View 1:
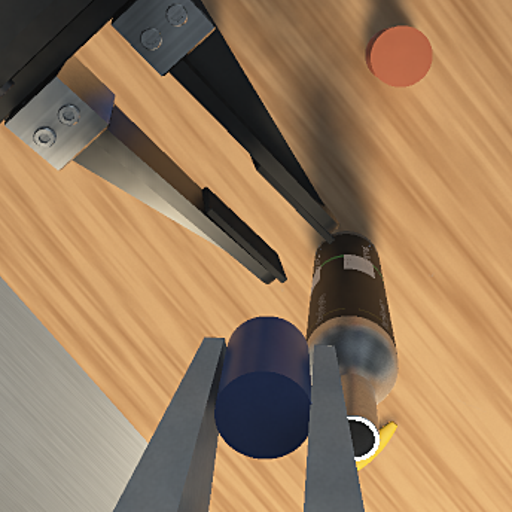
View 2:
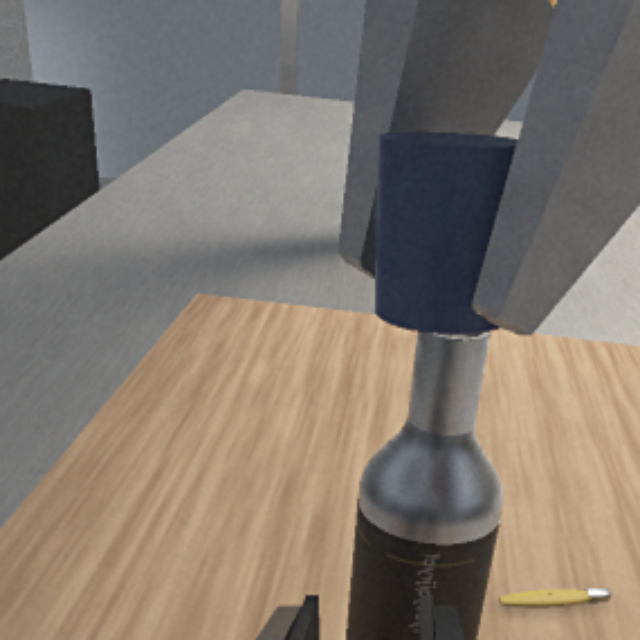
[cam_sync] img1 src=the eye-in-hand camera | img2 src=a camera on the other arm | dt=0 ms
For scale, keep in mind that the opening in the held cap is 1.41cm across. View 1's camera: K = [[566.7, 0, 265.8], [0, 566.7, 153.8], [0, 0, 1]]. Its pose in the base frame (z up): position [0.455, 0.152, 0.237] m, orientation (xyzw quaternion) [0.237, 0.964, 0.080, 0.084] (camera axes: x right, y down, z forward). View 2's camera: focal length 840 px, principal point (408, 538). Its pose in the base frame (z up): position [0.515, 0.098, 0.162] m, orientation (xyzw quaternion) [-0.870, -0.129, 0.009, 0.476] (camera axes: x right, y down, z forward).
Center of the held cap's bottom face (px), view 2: (443, 315)

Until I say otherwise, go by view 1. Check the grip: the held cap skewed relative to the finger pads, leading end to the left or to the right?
Left
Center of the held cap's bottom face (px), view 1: (267, 353)

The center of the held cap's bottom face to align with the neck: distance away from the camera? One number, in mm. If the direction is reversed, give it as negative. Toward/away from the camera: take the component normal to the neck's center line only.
28.0

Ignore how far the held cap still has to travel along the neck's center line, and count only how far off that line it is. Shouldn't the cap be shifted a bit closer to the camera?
No
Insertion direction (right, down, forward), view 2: [-0.11, 0.83, 0.55]
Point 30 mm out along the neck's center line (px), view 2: (481, 136)
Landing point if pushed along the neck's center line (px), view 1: (274, 323)
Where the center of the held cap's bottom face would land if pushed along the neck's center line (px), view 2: (430, 408)
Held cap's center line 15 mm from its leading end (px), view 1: (264, 396)
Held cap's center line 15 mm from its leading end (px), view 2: (451, 190)
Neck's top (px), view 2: (454, 326)
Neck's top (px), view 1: (353, 438)

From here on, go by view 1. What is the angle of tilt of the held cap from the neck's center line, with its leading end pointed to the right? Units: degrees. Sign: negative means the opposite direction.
-5

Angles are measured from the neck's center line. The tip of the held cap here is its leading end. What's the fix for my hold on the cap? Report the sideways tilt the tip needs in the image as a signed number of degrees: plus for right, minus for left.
5°

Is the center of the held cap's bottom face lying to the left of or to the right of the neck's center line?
Left

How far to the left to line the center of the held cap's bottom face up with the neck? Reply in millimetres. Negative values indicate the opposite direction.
-20.8

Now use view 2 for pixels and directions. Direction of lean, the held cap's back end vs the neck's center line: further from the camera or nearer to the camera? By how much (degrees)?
3° further

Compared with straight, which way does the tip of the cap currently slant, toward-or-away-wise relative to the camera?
Toward the camera

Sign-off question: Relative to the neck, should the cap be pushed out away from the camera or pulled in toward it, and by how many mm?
Out away from the camera, 34.8 mm

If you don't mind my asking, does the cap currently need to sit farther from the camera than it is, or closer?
farther
